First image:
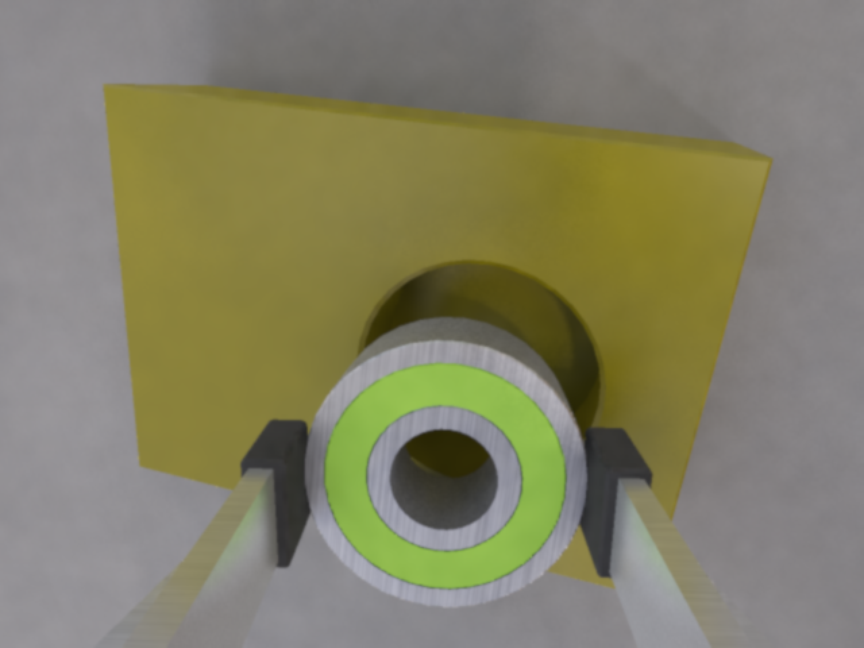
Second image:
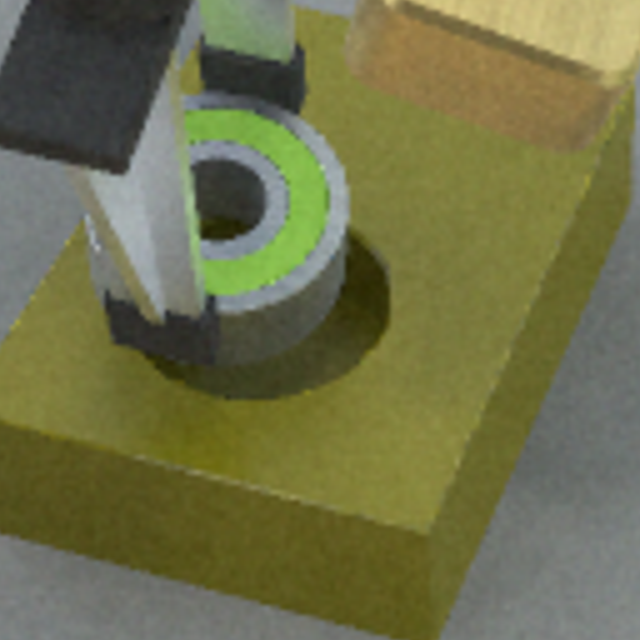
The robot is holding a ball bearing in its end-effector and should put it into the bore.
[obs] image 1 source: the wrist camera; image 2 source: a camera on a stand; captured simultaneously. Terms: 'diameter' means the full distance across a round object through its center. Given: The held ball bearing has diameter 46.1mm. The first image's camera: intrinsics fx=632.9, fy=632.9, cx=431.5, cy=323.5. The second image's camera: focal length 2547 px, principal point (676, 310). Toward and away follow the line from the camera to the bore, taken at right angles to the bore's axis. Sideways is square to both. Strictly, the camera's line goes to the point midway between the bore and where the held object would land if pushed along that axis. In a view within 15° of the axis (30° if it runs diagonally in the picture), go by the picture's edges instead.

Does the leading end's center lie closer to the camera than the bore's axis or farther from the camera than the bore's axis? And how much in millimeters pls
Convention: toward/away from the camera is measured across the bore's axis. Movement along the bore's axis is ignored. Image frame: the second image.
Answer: 6.9 mm farther
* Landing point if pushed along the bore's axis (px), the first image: (455, 421)
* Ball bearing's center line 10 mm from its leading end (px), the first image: (446, 457)
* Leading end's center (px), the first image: (449, 435)
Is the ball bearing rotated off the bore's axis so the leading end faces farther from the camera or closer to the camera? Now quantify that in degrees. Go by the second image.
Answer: 13° farther
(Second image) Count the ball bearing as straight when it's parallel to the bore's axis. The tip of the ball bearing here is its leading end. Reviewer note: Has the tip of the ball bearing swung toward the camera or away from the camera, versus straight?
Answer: The tip has swung 13° away from the camera.
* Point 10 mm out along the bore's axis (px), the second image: (257, 262)
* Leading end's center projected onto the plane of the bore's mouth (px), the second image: (221, 277)
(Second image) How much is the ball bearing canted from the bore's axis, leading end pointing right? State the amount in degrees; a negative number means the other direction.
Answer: -4
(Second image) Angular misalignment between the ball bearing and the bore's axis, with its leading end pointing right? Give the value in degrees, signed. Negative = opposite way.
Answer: -4
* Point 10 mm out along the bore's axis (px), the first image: (463, 406)
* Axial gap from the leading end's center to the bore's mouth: 5.6 mm
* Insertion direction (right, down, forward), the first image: [0.26, -0.33, 0.91]
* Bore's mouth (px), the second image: (262, 300)
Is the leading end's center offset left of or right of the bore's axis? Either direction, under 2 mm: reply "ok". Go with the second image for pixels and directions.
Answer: Left
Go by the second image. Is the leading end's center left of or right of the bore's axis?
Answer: Left
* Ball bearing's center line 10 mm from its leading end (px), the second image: (218, 227)
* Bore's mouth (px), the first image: (475, 382)
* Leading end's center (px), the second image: (218, 256)
